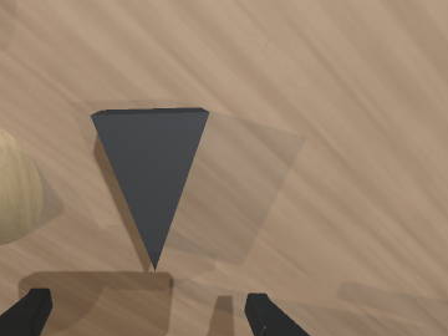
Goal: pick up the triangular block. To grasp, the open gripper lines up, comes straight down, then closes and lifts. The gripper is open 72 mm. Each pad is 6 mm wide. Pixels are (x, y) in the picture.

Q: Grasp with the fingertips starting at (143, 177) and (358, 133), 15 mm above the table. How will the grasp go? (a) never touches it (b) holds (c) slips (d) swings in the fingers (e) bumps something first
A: e
